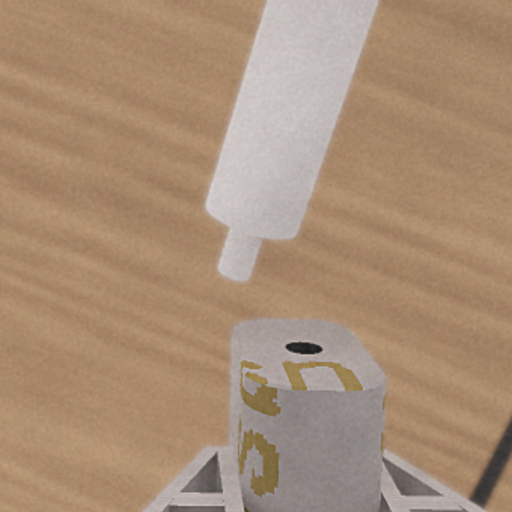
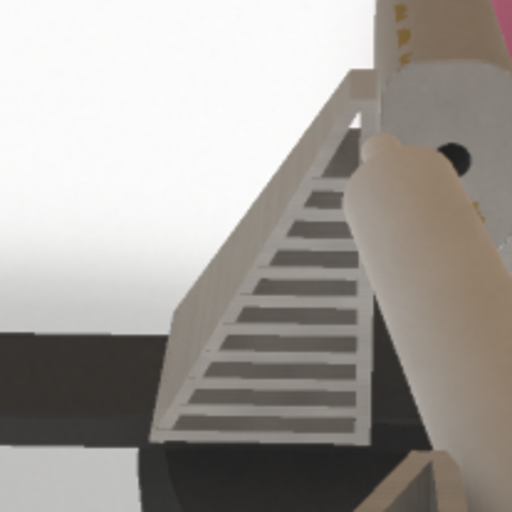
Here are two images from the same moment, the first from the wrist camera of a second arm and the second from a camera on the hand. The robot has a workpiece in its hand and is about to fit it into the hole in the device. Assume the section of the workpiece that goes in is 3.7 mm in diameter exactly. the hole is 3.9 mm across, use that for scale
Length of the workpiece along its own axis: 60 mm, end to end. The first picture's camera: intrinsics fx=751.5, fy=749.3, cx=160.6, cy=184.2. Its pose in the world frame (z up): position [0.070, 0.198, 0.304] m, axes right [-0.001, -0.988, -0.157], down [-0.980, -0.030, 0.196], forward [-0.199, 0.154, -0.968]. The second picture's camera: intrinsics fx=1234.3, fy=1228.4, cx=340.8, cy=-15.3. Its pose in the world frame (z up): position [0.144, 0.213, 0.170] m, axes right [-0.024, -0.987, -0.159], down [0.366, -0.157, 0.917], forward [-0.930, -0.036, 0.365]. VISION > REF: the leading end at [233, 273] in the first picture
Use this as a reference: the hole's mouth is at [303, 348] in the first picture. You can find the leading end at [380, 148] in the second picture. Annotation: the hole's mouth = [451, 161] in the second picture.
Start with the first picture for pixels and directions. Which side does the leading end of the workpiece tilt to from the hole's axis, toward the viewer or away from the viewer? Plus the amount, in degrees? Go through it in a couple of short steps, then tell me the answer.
If it were straight, the workpiece would be seen about 76° from end-on
It's seen about 67° from end-on
Its back end leans 76 - 67 = 9° toward the viewer, so its leading end points away from the viewer
=> Away, 9°
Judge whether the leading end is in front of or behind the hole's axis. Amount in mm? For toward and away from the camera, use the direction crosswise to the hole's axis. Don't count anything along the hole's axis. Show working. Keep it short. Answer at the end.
The first picture: leading end at [233, 273], hole at [303, 348]
The second picture: leading end at [380, 148], hole at [451, 161]
Let g be the gap along the axis, d the offset away from the first picture's camera, and s the offset to the right in the first picture
s ≈ -7.8 mm
In the first picture it looks 7.5 mm out along the axis: 0.95 g + 0.32 d + 0.02 s = 7.5
In the second picture it looks -2.2 mm out along the axis: 0.43 g - 0.85 d + 0.3 s = -2.2
Solving: g = 6.9 mm, d = 3.3 mm
=> Behind, 3.3 mm
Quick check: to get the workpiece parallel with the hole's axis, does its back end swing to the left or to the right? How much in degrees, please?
Left, 16°
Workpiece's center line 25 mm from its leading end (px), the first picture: [304, 54]
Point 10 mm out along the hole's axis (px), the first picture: [307, 255]
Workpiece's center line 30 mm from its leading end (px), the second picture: [489, 392]
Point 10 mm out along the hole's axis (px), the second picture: [459, 208]
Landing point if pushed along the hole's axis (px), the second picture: [378, 118]
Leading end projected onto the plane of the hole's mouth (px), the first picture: [231, 333]
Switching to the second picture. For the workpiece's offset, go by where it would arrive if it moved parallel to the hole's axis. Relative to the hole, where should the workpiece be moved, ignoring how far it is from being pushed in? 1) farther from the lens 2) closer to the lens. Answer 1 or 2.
1
